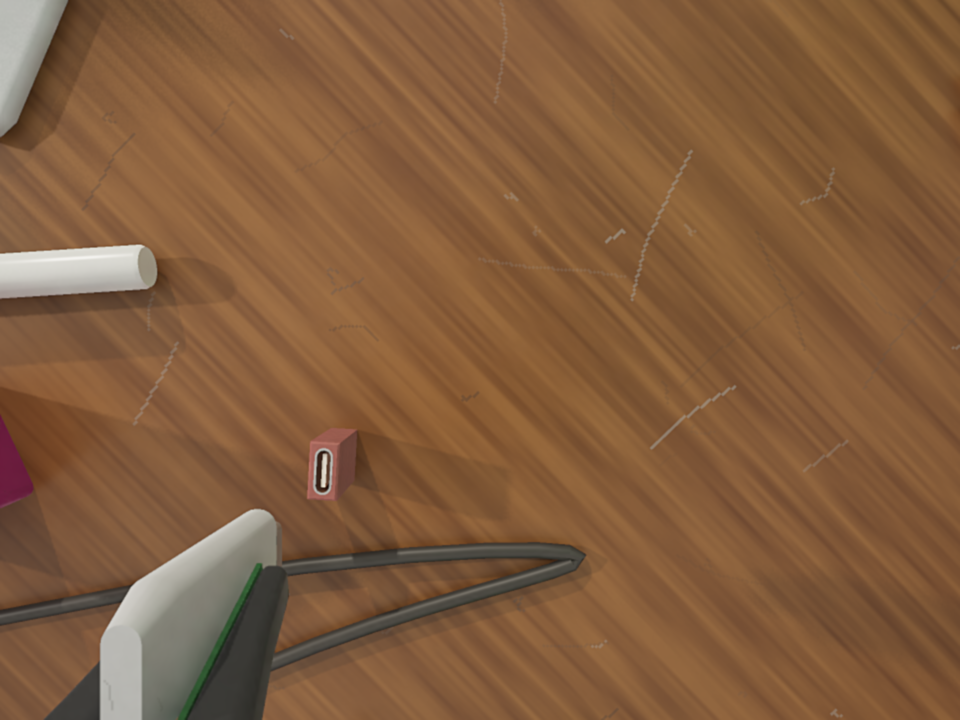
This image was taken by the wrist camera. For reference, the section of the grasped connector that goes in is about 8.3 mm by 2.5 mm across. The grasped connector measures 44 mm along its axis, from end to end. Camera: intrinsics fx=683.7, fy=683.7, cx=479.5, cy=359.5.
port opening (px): (323,471)
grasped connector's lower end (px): (274,547)
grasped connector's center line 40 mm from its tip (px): (142,663)
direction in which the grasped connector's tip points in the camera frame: [0.02, 0.00, 1.00]
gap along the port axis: 31.8 mm
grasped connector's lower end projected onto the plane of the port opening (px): (322,497)

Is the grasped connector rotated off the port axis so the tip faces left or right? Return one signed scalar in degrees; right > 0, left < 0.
1

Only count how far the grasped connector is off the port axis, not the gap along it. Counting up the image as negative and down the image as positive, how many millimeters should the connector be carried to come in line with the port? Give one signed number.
-5.3 mm

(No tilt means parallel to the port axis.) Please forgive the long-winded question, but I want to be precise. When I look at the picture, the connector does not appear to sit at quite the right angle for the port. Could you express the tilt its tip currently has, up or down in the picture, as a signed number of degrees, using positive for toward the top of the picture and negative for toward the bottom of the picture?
-2°

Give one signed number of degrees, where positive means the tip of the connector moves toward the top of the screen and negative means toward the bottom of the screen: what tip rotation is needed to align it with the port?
2
